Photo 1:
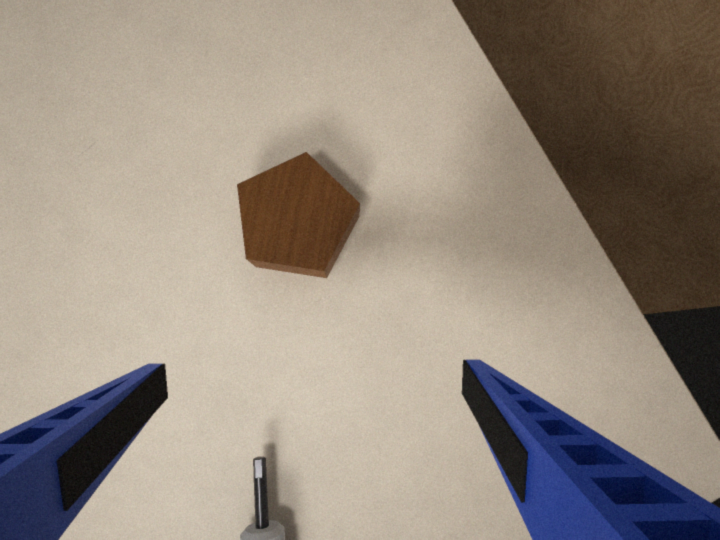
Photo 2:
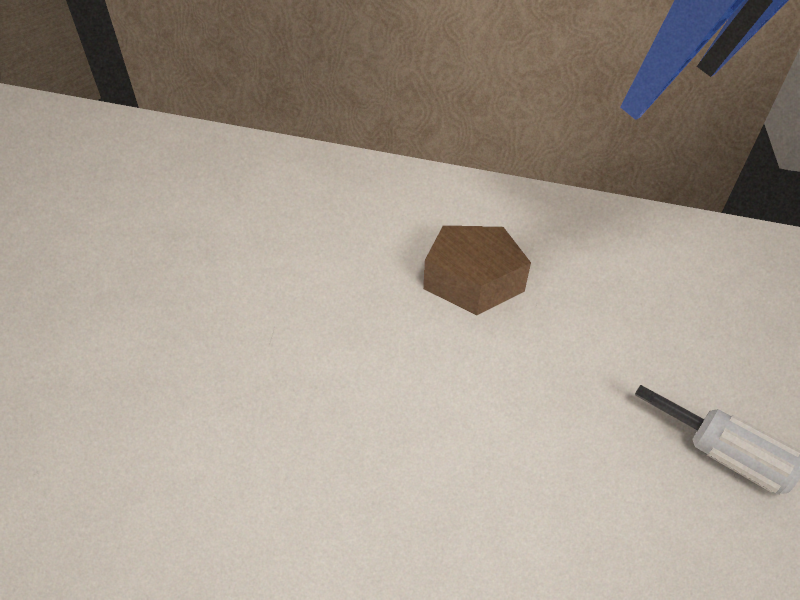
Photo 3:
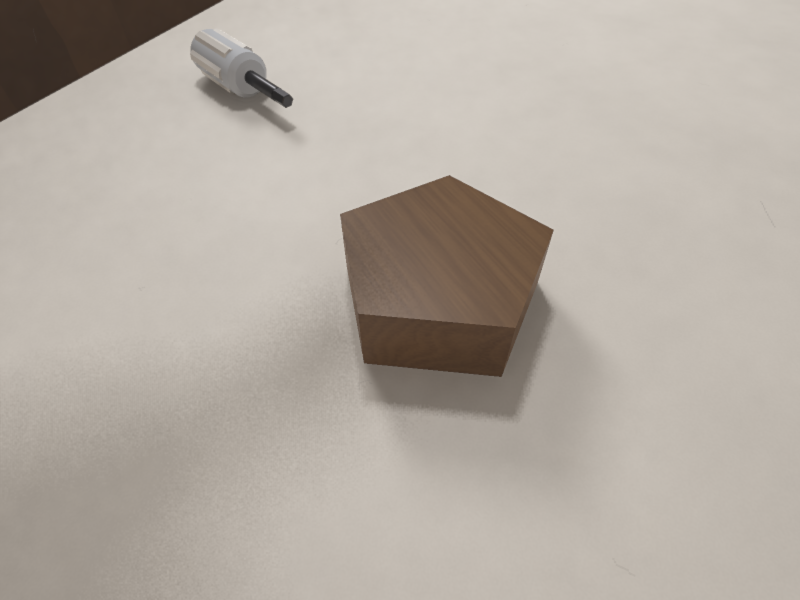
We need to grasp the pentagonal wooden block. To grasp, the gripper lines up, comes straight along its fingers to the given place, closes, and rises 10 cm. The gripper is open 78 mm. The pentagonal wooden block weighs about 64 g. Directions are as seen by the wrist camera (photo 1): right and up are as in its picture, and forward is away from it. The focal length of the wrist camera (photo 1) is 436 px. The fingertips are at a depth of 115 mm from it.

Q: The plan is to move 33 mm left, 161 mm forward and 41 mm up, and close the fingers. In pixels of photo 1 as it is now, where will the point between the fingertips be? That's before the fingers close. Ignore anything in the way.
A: [289, 250]

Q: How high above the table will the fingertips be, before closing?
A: 12 mm

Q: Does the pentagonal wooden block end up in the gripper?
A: Yes

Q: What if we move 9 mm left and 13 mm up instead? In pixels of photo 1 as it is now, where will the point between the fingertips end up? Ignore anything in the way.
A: [281, 327]

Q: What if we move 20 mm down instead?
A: [315, 455]
